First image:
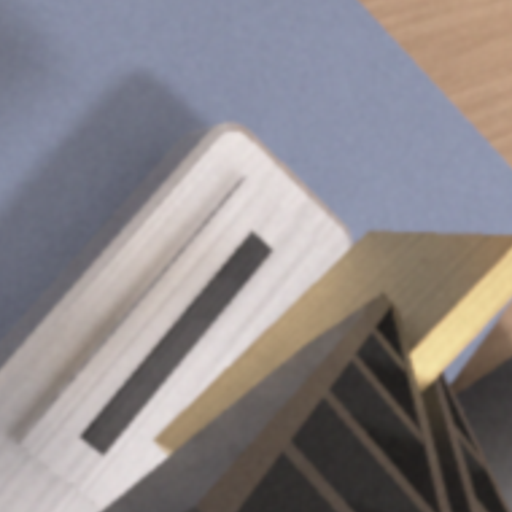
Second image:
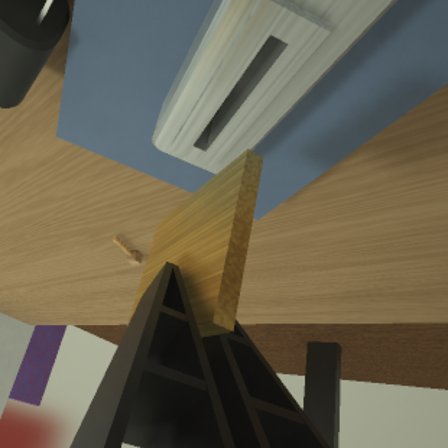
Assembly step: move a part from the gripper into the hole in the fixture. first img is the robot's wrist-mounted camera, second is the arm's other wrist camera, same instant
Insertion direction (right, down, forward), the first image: [-0.46, -0.04, 0.88]

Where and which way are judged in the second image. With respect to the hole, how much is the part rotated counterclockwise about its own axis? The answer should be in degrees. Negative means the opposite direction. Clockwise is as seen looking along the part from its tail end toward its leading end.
-7

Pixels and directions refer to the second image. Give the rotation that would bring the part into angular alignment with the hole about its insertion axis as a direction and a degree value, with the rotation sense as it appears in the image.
anticlockwise 7 deg

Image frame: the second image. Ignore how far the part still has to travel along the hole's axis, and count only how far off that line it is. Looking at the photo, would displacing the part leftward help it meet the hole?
No
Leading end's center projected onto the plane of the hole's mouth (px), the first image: (203, 327)
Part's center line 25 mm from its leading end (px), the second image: (182, 268)
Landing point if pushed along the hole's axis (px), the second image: (220, 111)
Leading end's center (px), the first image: (273, 342)

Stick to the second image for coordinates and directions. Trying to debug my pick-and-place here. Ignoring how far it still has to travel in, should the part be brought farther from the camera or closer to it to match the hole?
Closer

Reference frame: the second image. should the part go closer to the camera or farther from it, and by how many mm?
closer to the camera, 3.6 mm
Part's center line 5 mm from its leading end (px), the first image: (286, 345)

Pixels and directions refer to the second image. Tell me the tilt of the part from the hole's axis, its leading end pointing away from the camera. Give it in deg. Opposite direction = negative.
+1
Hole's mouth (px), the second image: (232, 104)
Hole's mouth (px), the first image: (179, 340)
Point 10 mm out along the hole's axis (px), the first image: (196, 344)
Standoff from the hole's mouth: 35.1 mm

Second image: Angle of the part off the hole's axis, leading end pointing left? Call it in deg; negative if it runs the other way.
-1
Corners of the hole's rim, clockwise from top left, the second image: (270, 34), (288, 44), (205, 151), (192, 145)
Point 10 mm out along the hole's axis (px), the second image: (227, 126)
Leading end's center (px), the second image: (201, 195)

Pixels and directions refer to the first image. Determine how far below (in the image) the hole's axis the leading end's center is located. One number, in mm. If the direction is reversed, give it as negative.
-3.2
